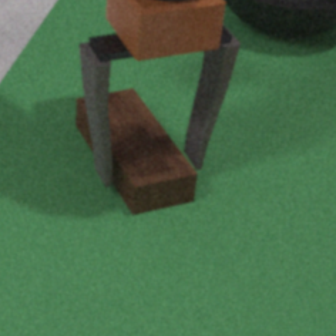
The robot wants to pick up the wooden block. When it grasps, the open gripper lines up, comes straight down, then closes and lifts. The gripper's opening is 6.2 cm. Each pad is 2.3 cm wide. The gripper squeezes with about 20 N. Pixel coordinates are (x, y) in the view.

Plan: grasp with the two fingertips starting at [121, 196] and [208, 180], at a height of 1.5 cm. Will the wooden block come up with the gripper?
Yes
